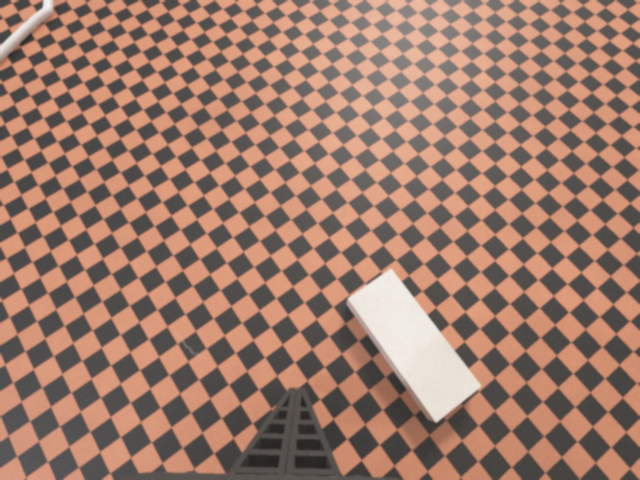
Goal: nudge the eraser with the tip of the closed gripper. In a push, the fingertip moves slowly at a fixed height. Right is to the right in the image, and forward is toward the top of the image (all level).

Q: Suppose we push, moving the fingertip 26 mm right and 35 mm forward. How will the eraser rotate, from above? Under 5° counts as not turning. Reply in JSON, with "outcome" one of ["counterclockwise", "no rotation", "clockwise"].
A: {"outcome": "clockwise"}

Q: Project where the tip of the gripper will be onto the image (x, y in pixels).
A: (365, 297)

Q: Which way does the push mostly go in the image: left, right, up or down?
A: up
